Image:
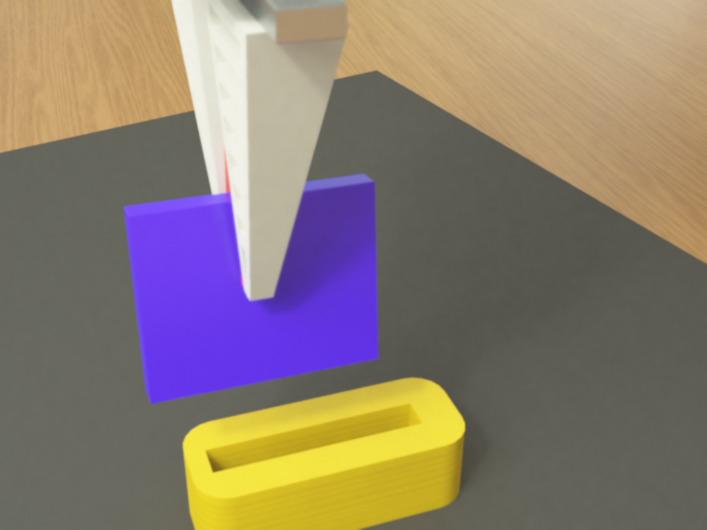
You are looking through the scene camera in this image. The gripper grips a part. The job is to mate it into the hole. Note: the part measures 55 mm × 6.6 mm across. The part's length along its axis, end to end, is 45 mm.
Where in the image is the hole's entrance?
(315, 436)
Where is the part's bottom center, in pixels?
(264, 374)
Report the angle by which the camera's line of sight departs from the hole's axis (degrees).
48.2°
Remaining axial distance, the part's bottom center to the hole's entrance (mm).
30.1 mm
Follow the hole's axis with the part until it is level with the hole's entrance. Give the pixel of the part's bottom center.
(269, 468)
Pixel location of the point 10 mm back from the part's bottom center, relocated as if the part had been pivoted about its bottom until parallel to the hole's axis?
(263, 340)
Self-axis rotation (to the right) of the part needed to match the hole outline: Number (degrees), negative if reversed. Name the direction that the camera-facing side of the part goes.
-0.5
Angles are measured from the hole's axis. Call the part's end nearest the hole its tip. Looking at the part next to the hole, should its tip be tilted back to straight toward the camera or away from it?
Its tip should be tilted back away from the camera.
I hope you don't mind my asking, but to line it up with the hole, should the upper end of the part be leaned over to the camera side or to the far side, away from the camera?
Camera side
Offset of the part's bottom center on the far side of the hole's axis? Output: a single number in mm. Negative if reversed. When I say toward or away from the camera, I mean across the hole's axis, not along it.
-11.3
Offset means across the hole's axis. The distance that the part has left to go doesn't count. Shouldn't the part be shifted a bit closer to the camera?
No
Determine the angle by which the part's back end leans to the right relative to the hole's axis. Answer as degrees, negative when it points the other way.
-1.4
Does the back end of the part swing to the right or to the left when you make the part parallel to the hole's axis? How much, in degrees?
Right, 1.4°
